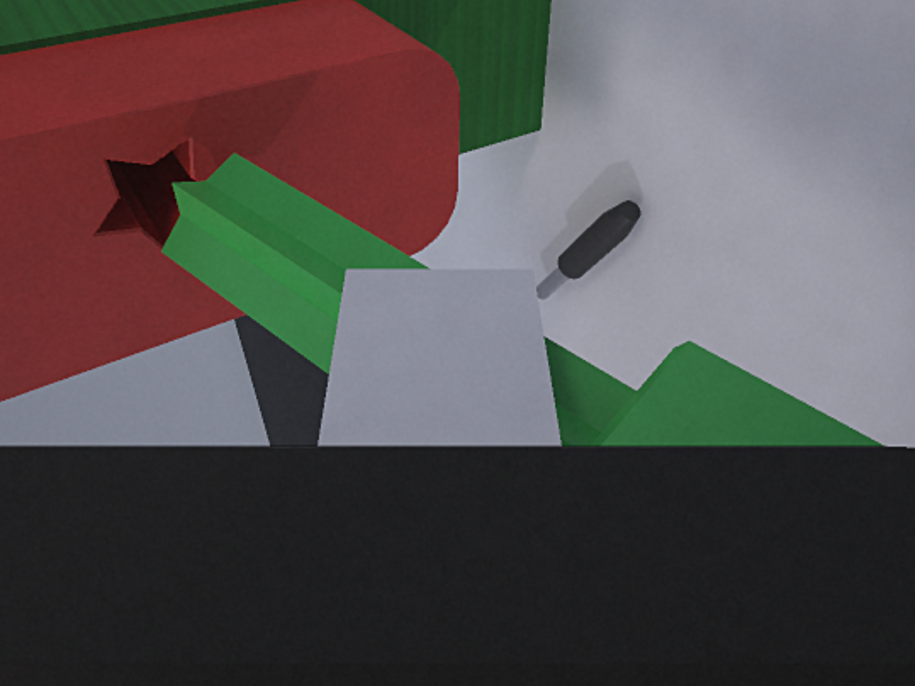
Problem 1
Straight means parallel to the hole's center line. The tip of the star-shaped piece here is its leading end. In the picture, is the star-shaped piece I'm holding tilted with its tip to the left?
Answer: Yes

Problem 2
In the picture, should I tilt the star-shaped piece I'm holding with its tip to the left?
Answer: No

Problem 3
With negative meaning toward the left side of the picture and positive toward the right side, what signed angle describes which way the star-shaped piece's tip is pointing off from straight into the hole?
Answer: -16°

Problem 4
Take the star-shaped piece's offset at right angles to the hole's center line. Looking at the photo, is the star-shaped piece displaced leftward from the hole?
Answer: No

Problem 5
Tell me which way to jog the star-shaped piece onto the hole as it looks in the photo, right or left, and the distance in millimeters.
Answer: Left, 4.7 millimeters

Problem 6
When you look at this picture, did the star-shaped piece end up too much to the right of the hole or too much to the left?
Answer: right

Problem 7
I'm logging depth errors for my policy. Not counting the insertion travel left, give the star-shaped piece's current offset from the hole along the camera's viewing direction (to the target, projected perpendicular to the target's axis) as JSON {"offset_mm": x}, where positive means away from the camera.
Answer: {"offset_mm": 1.6}

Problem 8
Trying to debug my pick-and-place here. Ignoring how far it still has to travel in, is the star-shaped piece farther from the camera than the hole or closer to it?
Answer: Farther

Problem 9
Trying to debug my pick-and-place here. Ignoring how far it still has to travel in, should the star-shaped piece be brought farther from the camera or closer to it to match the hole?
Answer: Closer

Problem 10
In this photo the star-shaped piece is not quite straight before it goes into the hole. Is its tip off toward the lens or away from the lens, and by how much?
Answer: Toward the lens, 10°

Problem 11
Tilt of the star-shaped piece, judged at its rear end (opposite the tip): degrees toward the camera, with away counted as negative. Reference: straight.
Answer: -10°

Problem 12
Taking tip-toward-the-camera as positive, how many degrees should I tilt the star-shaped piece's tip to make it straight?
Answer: -10 degrees
